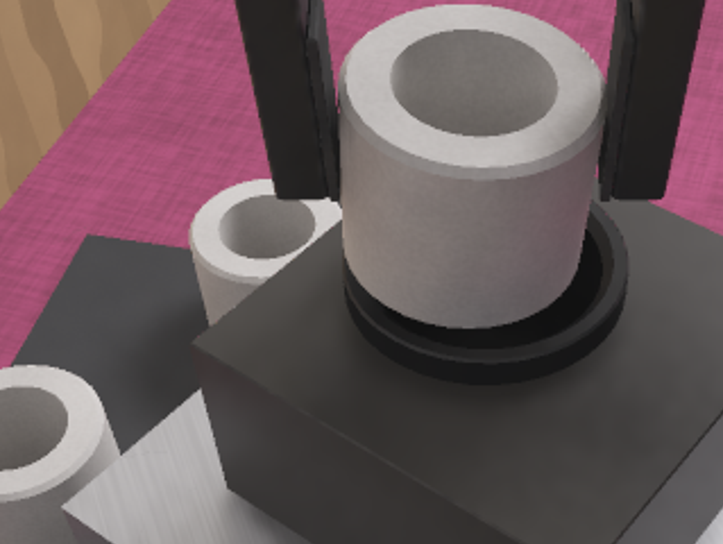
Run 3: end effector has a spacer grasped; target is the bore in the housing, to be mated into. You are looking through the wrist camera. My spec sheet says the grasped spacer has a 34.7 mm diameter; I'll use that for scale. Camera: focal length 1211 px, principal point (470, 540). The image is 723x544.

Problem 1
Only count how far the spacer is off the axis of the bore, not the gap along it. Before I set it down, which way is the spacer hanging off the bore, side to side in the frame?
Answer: Left
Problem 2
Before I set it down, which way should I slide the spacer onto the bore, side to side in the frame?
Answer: Right
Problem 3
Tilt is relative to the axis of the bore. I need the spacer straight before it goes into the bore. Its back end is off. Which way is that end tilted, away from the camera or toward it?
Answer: Toward the camera.
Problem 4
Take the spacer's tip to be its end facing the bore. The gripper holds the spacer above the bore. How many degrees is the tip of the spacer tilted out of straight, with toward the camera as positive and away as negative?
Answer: -2°
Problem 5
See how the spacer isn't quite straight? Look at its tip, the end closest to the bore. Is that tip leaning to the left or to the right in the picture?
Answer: Left
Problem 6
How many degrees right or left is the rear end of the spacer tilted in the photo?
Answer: 4° right.
